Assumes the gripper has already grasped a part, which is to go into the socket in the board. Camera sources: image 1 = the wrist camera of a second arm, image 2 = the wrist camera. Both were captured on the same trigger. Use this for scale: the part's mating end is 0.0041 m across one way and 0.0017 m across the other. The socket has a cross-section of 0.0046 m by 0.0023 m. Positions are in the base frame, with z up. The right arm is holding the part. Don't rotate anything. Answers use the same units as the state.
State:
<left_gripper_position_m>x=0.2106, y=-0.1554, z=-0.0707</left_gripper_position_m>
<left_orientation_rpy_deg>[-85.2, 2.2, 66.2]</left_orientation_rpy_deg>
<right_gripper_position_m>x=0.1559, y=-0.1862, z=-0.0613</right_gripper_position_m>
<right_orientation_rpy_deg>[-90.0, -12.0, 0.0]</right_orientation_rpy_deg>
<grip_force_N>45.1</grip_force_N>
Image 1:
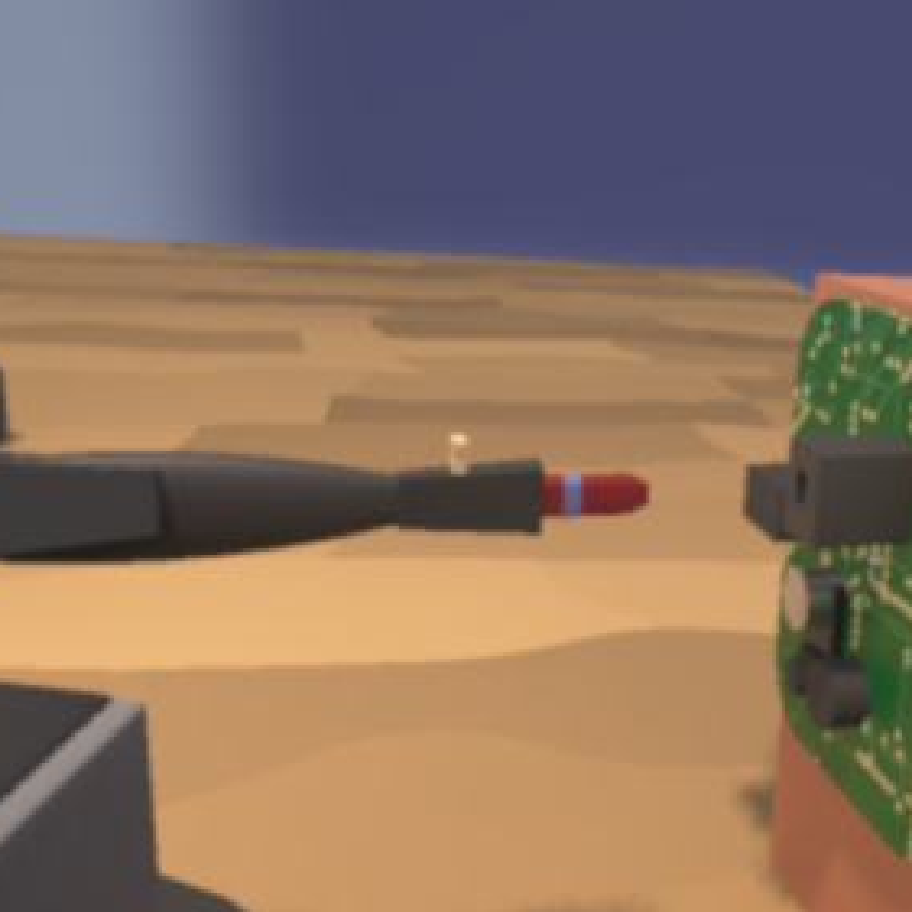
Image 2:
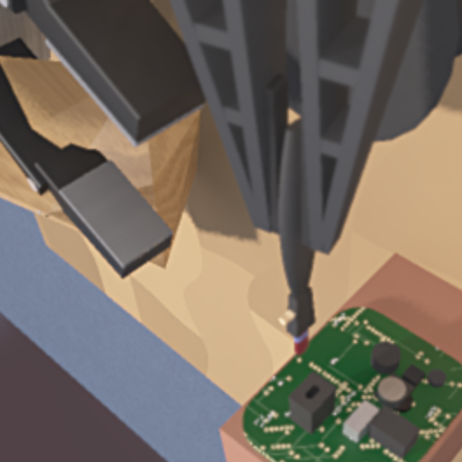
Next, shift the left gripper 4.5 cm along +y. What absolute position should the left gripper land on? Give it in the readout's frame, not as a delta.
x=0.2106, y=-0.1104, z=-0.0707
